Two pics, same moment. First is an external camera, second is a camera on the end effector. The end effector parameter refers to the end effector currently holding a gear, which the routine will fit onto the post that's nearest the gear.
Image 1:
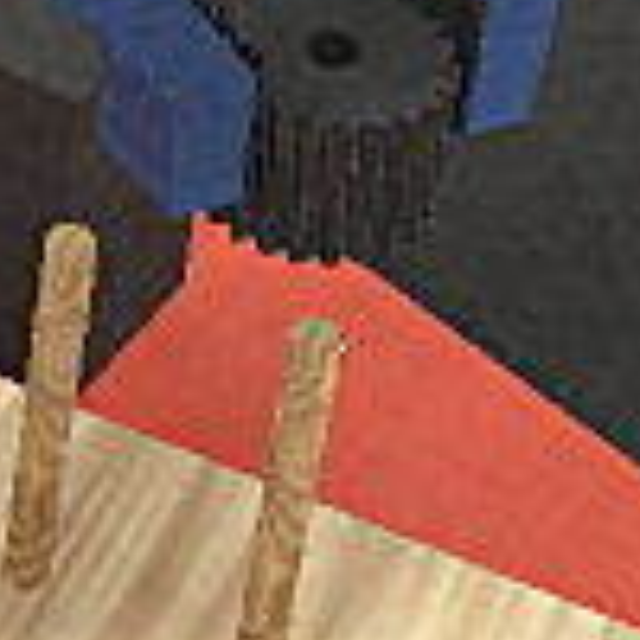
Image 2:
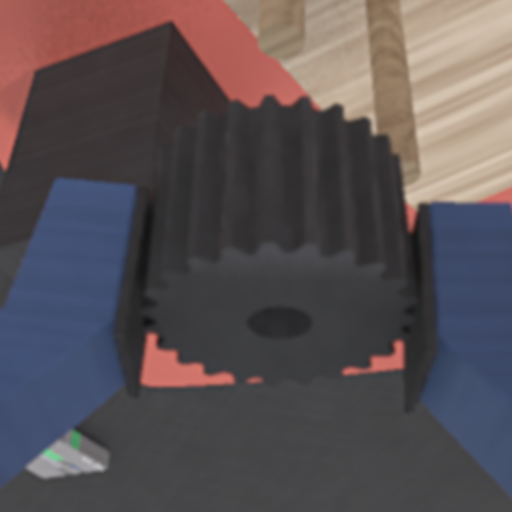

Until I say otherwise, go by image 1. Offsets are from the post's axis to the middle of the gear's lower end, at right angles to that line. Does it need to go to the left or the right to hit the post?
right

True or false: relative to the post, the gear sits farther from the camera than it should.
True

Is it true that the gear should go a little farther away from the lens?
No
